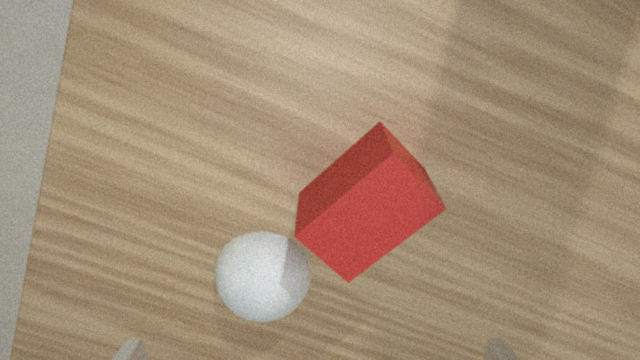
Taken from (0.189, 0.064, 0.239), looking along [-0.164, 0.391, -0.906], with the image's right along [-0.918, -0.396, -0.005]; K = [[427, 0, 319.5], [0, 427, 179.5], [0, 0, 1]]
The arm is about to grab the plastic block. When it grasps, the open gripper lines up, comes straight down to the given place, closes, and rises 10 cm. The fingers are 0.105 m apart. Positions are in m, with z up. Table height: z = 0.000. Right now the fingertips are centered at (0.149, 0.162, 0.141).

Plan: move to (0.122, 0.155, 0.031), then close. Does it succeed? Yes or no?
Yes

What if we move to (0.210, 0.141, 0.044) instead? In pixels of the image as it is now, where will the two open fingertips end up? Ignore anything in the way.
(105, 125) and (326, 124)

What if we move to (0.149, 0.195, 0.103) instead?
(162, 335) and (410, 335)

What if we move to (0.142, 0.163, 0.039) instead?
(231, 207) and (429, 206)

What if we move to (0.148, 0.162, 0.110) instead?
(179, 291) and (457, 290)

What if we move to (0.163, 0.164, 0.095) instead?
(152, 258) and (412, 256)

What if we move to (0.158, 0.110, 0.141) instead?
(158, 212) and (562, 210)
